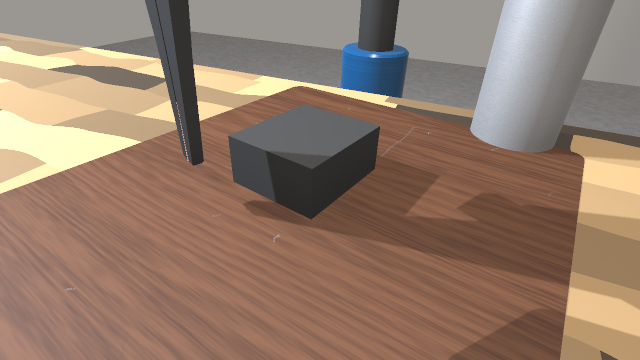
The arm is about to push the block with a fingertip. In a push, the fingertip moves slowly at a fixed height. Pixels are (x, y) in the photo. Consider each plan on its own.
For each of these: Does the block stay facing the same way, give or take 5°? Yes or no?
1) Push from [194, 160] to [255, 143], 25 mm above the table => No
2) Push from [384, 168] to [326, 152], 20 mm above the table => Yes
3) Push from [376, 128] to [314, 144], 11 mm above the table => No
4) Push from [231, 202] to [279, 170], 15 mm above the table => Yes
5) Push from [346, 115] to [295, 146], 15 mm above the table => No
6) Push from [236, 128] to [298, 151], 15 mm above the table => Yes
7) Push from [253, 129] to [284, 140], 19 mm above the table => Yes
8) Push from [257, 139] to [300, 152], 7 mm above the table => No
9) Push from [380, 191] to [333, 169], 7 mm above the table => No
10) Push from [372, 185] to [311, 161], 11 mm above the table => Yes
